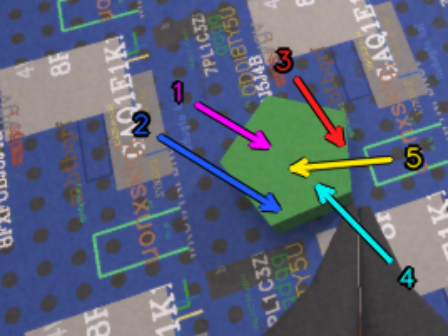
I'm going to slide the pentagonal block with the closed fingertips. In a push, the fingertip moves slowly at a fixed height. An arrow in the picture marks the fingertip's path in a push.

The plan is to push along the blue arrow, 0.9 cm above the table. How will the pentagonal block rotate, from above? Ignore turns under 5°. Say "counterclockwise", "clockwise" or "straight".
counterclockwise
